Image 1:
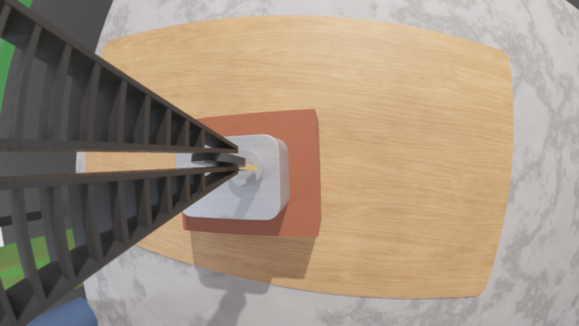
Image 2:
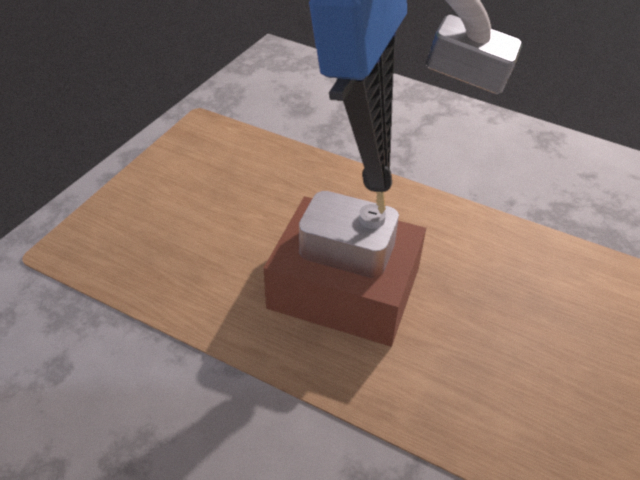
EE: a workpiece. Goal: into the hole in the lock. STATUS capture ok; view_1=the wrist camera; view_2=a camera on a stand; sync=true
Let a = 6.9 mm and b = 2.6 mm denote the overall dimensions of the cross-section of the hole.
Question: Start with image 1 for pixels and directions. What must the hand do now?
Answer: Tilt the workpiece's rear end 10 degrees down in the image and 14 degrees towards the camera, pivoting on its leading end. Shift the workpiece 1.1 mm up in the image and 7.0 mm away from the camera. Then slide it straight in.
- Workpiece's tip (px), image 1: (254, 169)
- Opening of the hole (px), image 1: (243, 168)
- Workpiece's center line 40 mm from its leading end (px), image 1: (202, 157)
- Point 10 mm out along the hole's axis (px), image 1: (237, 168)
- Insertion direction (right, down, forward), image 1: [0.17, -0.01, 0.99]
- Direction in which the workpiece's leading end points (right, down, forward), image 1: [0.40, 0.14, 0.90]
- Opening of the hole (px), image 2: (372, 213)
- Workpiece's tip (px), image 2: (381, 213)
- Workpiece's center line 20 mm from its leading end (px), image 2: (378, 189)
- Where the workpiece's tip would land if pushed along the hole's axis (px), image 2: (381, 215)
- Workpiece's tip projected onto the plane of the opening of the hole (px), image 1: (256, 168)

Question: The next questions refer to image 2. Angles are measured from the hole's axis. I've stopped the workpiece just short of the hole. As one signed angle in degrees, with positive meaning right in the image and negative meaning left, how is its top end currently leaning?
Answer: -12°

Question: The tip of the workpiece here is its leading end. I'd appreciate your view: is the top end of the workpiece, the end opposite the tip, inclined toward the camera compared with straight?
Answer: No
